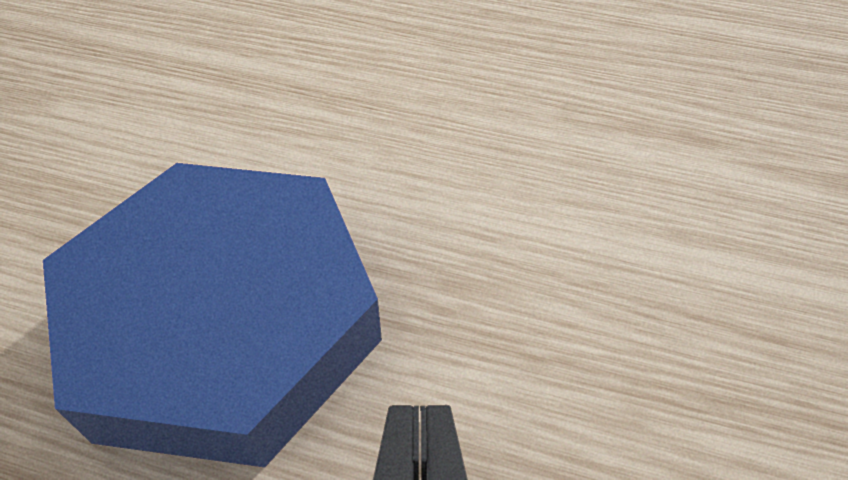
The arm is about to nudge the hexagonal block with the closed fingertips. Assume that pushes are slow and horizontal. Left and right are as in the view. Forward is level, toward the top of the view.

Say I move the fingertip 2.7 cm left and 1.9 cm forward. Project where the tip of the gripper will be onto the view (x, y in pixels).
(286, 337)

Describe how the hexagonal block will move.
It slides along with almost no turn.

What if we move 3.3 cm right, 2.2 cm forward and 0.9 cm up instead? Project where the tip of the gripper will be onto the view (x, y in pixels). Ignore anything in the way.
(586, 300)

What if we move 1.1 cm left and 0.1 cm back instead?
(359, 435)

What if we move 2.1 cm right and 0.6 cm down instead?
(530, 440)
